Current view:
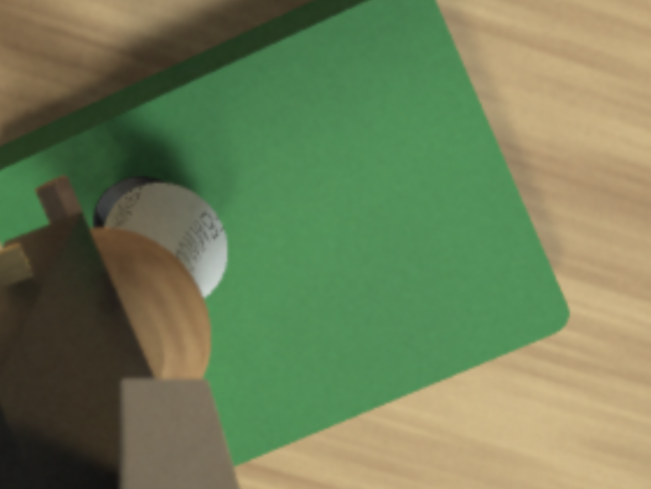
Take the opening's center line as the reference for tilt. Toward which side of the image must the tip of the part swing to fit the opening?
Left
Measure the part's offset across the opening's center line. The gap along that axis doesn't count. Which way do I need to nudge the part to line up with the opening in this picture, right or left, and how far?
Left, 5.0 mm
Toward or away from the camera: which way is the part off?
Away from the camera
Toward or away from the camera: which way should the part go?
Toward the camera
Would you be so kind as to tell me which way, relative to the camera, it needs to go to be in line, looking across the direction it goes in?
Toward the camera
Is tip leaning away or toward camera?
away
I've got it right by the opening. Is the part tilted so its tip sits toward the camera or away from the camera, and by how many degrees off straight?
Tip away from the camera, 11°
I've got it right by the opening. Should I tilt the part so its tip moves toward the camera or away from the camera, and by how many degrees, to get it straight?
Tip toward the camera, 11°
